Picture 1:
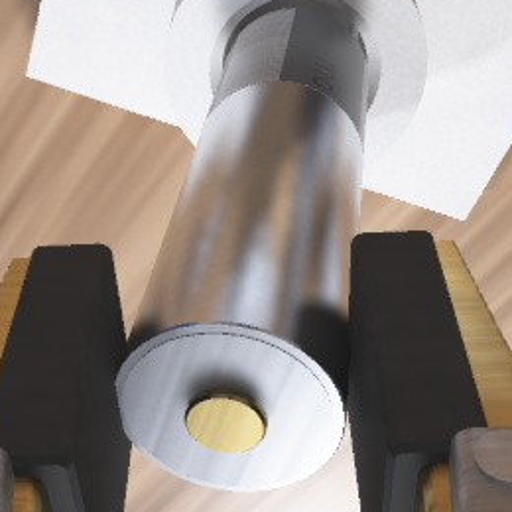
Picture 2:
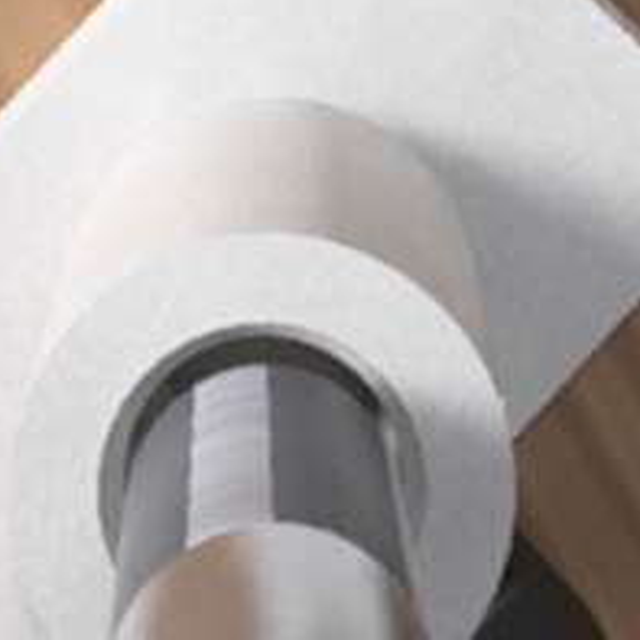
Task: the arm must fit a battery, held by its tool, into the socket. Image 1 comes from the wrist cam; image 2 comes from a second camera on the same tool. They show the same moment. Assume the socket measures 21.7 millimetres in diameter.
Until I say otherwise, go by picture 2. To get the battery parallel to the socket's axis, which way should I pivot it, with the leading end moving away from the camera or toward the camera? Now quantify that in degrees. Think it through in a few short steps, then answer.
If it were straight, the battery would be seen about 30° from end-on
It's seen about 25° from end-on
Its tail end leans 30 - 25 = 5° toward the camera, so its leading end points away from the camera
So: toward, 5°
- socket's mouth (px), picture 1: (294, 74)
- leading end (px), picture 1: (296, 78)
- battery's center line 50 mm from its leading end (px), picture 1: (254, 281)
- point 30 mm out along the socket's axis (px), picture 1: (297, 178)
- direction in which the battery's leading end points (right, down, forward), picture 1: [0.14, -0.64, 0.76]
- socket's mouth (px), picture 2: (262, 490)
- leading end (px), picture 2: (263, 509)
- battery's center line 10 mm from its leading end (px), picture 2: (265, 581)
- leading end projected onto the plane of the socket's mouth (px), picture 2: (264, 494)
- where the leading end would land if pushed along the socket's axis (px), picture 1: (296, 72)
